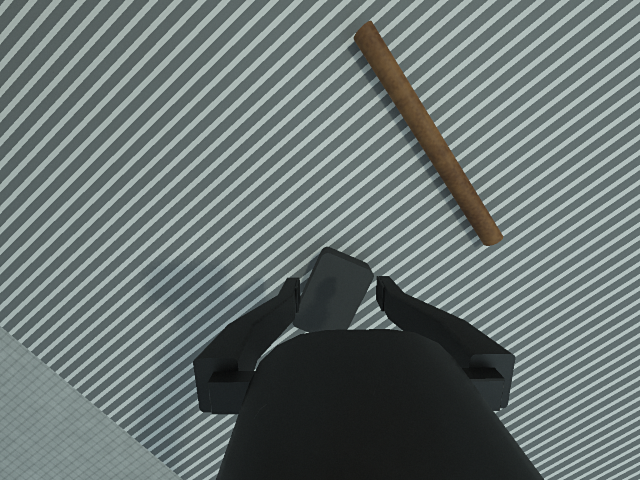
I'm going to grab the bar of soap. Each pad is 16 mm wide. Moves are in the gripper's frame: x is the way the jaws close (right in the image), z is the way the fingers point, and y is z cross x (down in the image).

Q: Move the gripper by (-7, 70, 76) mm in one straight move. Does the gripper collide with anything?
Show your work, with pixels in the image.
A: Path of the gripper's tip: (338, 288) to (325, 324)
Height above the table: 92 mm to 16 mm
After 95 mm, a finger hits the bar of soap at (300, 329).
Answer: Yes.
